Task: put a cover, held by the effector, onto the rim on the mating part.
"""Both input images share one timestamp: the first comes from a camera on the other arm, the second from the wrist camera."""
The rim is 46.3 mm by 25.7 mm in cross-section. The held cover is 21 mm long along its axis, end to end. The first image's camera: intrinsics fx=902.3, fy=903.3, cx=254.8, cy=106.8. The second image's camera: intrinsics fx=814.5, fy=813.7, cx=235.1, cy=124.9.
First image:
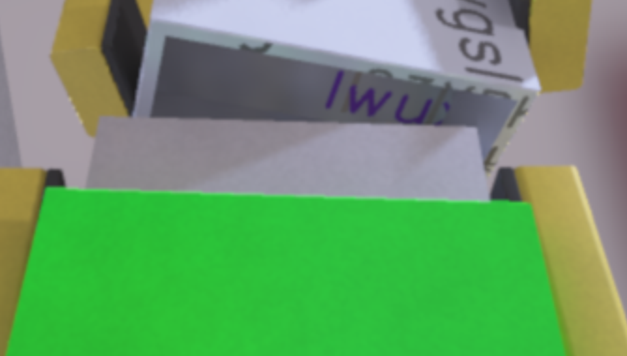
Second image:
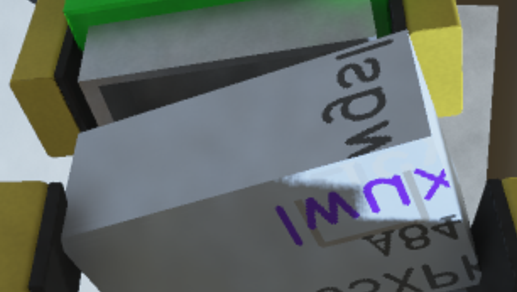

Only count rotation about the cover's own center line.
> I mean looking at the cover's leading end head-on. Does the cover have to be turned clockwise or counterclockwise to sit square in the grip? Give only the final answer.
counterclockwise
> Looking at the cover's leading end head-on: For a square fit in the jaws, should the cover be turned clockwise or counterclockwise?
counterclockwise
